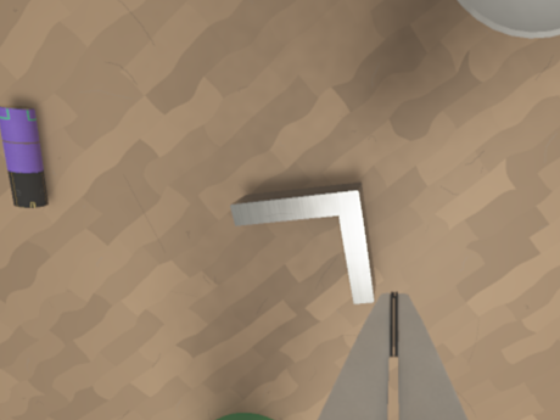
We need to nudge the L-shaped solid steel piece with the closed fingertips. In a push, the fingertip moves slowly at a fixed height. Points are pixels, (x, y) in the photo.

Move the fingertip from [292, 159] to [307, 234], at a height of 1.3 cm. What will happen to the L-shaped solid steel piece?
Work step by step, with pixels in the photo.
In the photo, it goes mostly down.
The center of mass is at [327, 225].
The push's line passes left of the center of mass.
Pushing down, left of the center of mass, turns it counterclockwise.
Answer: It slides, and turns counterclockwise by about 15° (seen from above).
